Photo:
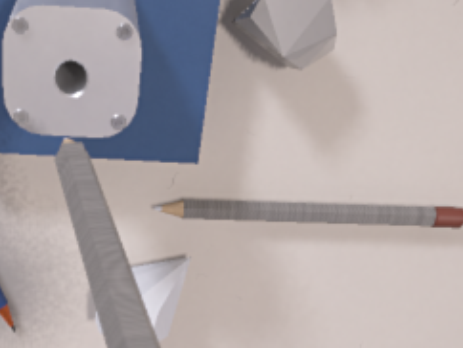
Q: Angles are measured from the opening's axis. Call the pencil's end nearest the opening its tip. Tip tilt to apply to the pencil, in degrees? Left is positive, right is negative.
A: -9°

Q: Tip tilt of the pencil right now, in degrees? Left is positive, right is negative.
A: +9°

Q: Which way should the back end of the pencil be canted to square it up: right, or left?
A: It should be canted left.

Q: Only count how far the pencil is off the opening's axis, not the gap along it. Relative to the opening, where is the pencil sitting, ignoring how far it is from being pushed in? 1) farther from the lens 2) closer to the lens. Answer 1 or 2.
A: 1

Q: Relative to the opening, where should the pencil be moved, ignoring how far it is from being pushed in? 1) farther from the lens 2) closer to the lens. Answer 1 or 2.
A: 2
